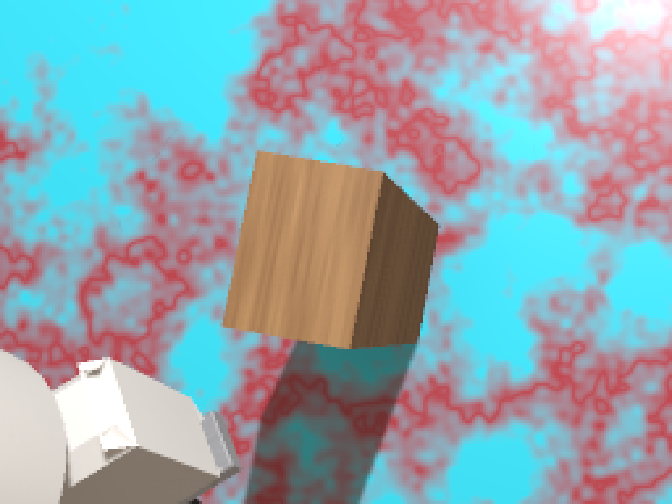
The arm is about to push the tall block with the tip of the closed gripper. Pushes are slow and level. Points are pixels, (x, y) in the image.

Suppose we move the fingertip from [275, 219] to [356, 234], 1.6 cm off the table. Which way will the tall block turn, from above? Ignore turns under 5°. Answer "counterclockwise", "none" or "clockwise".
clockwise
